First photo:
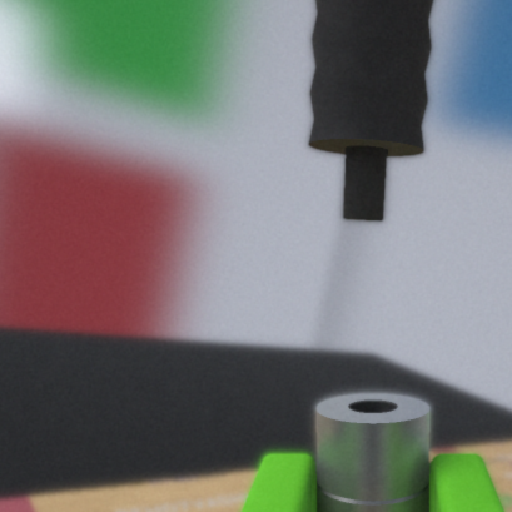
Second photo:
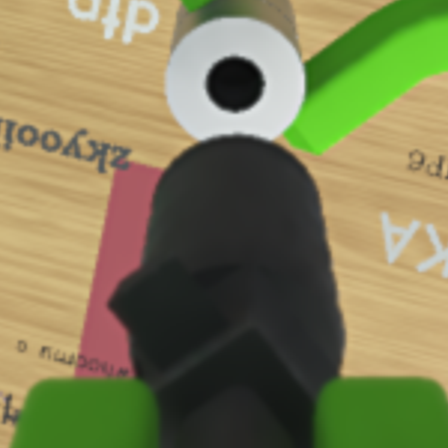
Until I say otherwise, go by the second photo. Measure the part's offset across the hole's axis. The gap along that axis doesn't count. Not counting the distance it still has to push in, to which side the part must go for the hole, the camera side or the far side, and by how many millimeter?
To the camera side, 1.5 mm.
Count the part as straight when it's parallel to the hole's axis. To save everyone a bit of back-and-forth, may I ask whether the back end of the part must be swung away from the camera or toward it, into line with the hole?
Away
